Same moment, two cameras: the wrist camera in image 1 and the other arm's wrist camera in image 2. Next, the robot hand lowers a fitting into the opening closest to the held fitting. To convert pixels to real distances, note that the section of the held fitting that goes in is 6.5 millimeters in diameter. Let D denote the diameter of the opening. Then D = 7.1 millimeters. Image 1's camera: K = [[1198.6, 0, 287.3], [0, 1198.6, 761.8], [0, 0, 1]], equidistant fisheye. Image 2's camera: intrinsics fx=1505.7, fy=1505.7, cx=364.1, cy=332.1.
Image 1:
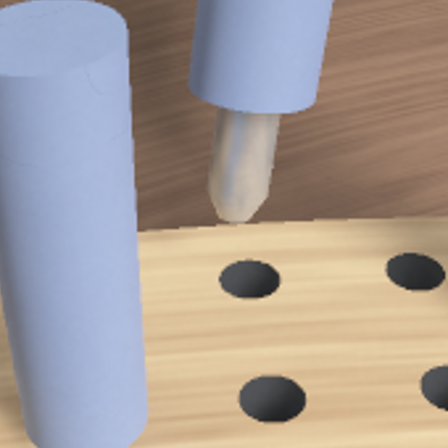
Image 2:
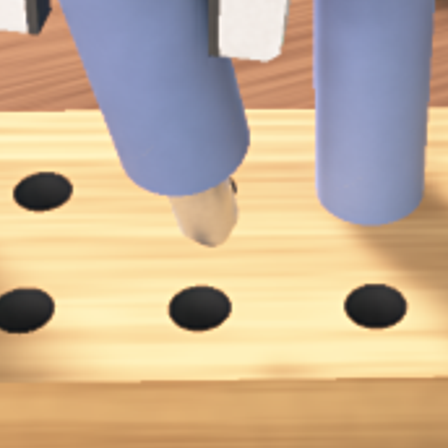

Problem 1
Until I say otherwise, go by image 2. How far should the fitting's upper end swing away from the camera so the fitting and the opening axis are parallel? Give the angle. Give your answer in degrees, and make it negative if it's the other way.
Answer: 9

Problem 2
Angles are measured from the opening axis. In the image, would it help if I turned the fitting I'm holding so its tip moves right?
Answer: No

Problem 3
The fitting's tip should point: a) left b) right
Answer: a

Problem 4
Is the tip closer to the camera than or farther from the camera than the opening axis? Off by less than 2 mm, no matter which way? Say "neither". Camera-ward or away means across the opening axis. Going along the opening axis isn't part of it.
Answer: neither
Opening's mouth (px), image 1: (249, 279)
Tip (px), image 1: (234, 215)
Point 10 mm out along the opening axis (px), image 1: (252, 211)
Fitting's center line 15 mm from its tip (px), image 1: (251, 90)
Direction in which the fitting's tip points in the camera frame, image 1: [-0.14, 0.60, 0.79]
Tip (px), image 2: (213, 234)
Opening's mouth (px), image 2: (199, 308)
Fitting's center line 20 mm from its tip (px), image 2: (173, 110)
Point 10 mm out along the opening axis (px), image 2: (193, 243)
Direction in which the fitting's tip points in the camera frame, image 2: [0.10, 0.53, 0.84]
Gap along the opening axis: 10 mm
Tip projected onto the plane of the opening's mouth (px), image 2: (219, 301)
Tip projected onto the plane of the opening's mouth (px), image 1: (232, 285)

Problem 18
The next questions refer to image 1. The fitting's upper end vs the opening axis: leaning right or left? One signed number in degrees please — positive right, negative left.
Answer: 6

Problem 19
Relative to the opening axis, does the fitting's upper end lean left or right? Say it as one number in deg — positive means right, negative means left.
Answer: 6

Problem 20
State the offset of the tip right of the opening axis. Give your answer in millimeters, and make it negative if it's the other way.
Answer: -2

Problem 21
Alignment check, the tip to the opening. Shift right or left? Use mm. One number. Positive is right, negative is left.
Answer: 2
